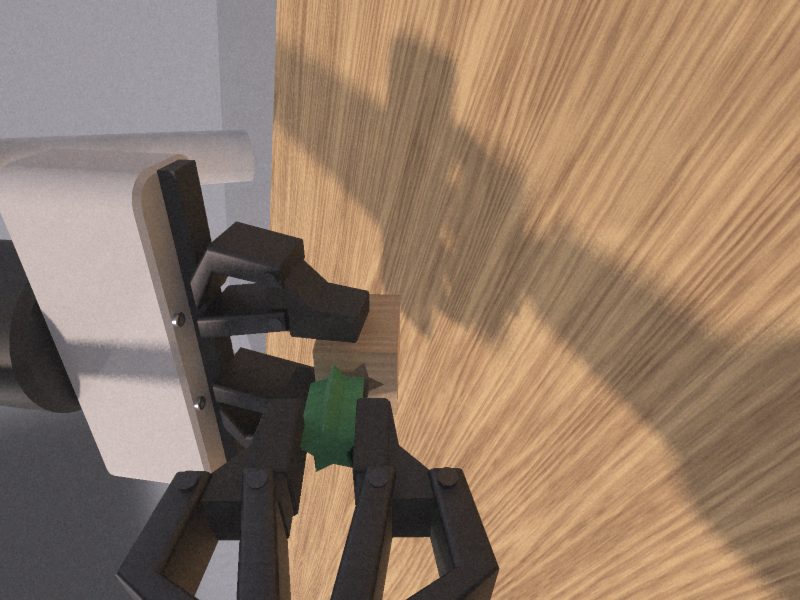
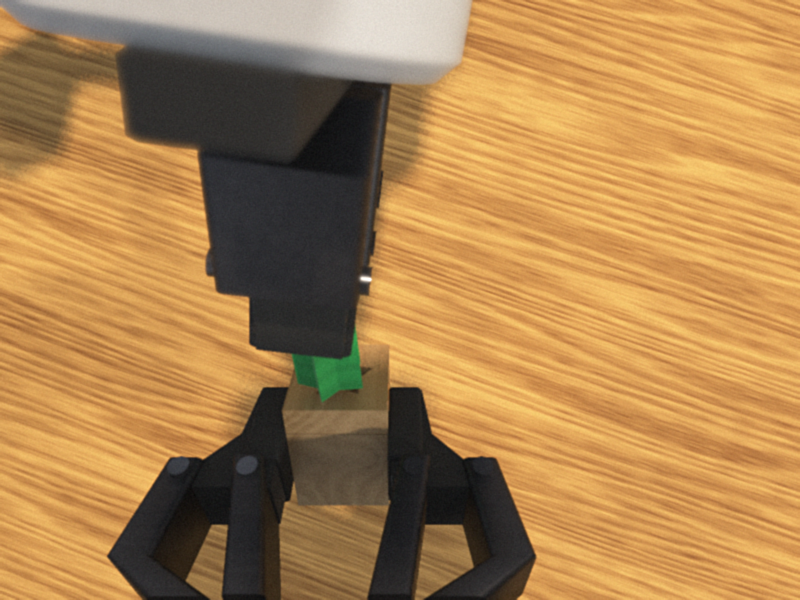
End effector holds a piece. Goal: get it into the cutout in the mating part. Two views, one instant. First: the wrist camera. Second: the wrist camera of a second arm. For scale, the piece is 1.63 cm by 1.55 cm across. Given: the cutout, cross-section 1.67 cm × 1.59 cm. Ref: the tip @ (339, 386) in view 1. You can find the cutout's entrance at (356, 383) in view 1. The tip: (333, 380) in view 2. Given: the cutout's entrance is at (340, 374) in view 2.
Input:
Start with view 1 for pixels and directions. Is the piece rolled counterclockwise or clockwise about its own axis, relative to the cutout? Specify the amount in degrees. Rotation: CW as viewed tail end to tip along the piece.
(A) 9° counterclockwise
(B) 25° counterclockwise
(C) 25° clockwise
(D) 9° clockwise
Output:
B

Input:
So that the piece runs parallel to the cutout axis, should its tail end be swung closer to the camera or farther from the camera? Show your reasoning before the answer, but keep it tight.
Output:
Tip at (339, 386)
20 mm back along its center line: (332, 430)
If it were straight, that would be at (329, 434)
The difference has a component of 4.3 px closer to the camera
At about 2.68 px/mm, that's 4.3 / 2.68 = 1.6 mm
Its tail end leans asin(1.6 / 20) = 5° that way, so its tip points farther from the camera
Answer: Farther
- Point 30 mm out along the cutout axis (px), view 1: (344, 459)
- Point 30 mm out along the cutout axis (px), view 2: (331, 271)
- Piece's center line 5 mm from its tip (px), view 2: (330, 364)
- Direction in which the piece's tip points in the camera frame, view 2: [0.07, 0.87, 0.49]
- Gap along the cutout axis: 2.4 mm
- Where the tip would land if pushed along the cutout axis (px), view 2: (334, 388)
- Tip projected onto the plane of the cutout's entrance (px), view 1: (340, 381)
